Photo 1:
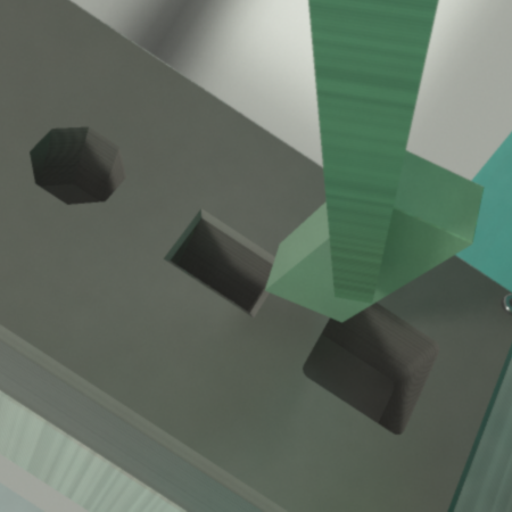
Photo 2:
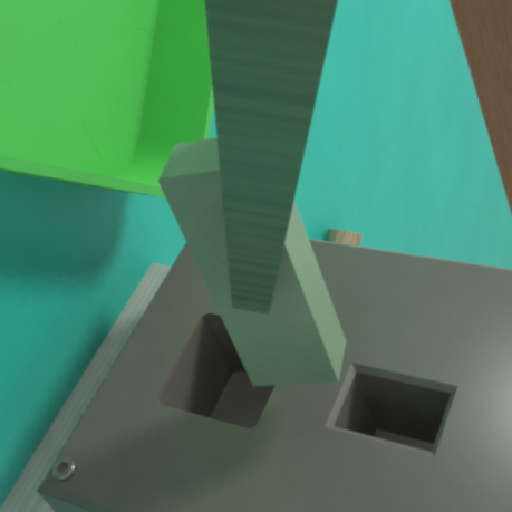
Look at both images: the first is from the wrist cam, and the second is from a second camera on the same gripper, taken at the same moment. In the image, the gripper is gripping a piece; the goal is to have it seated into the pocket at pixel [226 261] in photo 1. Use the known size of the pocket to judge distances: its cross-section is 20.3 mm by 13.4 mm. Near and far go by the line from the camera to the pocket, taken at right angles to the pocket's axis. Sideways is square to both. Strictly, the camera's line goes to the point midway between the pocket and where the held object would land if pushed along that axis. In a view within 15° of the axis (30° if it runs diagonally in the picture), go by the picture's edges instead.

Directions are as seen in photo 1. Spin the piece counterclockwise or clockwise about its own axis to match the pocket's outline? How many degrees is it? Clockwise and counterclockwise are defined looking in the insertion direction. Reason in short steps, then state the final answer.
Across its tip, its midline runs from [271, 267] to [348, 299]
Matched to the pocket, that would run from [276, 258] to [344, 308]
So it's rolled about 15° counterclockwise
Answer: Clockwise, 15 deg
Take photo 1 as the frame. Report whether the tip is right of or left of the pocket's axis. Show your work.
Tip at [310, 283], pocket at [226, 261]
Gap along the axis ≈ 9.7 mm
Pushed straight in, it lands at [294, 302]
Its miss has a component of 79.3 px right
Scale that way ≈ 4.63 px/mm
Offset = 79.3 / 4.63 = 17.1 mm
Answer: Right
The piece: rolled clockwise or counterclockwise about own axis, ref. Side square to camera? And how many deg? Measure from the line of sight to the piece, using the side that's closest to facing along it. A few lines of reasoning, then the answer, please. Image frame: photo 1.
Across its tip, its midline runs from [271, 267] to [348, 299]
Square to the camera, that would run from [285, 249] to [335, 318]
So it's rolled about 34° counterclockwise
Answer: Counterclockwise, 34 deg
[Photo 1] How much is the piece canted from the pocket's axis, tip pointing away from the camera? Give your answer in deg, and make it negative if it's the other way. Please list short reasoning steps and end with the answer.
Tip at [310, 283]
50 mm back along its center line: [425, 198]
If it were straight, that would be at [414, 153]
The difference has a component of 27.7 px towards the camera
At about 4.5 px/mm, that's 27.7 / 4.5 = 6.2 mm
Its rear end leans asin(6.2 / 50) = 7° that way, so its tip points away from the camera
Answer: 7
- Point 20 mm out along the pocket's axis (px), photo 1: [254, 216]
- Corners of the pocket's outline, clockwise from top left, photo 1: [203, 215], [280, 265], [251, 310], [171, 257]
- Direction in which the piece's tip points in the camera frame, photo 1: [-0.39, 0.37, 0.84]
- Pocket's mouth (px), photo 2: [390, 406]
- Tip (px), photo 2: [300, 364]
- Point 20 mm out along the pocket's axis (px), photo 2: [372, 348]
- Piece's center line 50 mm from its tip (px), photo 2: [217, 165]
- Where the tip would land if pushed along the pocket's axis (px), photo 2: [311, 391]
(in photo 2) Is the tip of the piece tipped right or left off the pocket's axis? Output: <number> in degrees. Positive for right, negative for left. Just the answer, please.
0
